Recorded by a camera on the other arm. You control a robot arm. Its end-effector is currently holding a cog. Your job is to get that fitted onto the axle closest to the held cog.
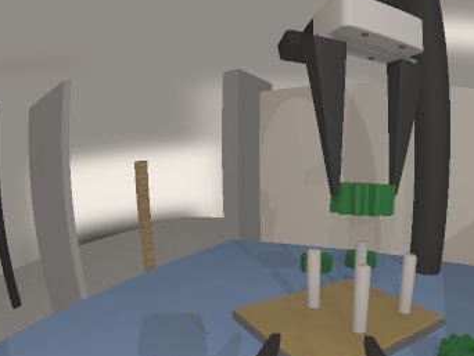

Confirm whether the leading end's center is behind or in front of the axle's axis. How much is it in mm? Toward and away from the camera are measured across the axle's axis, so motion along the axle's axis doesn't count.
Can't tell exactly from this view: probably between 10.0 mm in front and 7.0 mm behind. I'd look again from closer, or from another side.
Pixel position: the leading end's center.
(361, 212)
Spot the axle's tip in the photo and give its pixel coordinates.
(363, 265)
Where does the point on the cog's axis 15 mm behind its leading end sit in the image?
(362, 193)
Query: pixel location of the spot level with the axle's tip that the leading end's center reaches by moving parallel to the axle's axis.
(359, 265)
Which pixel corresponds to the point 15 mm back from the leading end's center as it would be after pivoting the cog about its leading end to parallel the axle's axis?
(362, 193)
